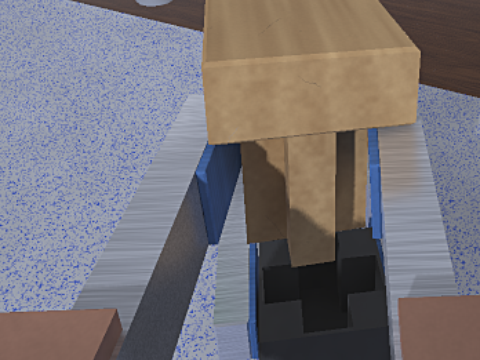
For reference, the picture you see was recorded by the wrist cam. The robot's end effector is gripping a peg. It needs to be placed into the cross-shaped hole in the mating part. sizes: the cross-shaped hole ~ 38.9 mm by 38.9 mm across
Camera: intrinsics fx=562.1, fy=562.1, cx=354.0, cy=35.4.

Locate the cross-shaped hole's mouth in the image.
(322, 278)
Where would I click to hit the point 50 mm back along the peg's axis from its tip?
(301, 84)
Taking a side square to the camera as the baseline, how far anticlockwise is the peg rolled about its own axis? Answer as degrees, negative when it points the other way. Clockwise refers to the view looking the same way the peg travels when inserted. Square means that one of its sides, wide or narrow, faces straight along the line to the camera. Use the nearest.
+7
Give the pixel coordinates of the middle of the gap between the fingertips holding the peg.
(304, 121)
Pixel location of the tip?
(304, 224)
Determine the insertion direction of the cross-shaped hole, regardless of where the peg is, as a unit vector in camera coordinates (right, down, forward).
[-0.01, 0.91, 0.41]
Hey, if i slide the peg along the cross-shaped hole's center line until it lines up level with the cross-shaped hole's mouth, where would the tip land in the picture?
(306, 271)
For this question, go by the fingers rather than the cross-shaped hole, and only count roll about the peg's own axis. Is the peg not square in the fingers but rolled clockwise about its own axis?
no
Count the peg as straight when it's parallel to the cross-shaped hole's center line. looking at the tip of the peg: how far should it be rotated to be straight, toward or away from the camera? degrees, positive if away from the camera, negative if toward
+2°
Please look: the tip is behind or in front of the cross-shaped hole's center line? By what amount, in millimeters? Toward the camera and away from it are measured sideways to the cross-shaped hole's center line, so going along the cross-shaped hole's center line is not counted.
behind, 3.3 mm
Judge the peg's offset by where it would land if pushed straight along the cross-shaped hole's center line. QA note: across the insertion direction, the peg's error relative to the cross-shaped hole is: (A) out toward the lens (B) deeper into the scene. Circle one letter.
B
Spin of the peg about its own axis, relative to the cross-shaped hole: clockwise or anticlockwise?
anticlockwise
